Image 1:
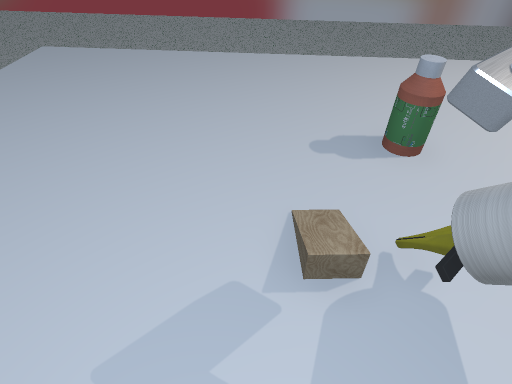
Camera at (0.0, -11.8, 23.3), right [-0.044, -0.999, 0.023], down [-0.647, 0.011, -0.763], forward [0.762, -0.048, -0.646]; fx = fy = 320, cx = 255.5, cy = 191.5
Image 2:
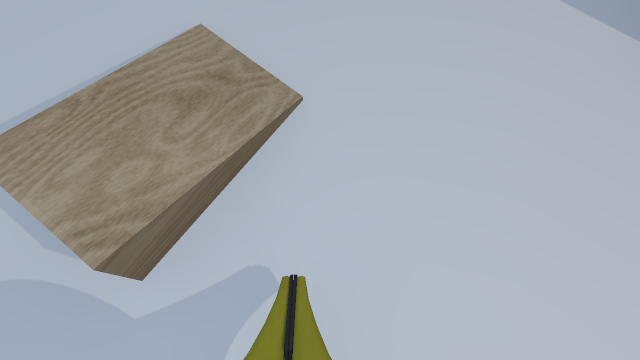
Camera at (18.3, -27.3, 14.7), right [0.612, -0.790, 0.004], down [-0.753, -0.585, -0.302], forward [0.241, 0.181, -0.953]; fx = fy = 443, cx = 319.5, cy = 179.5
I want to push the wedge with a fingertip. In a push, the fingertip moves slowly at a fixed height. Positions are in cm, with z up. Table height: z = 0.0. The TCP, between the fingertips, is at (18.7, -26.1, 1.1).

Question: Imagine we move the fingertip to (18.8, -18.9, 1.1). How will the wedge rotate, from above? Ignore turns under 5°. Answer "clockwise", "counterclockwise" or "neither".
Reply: neither

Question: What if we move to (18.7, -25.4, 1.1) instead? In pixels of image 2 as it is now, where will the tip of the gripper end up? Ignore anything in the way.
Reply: (275, 269)
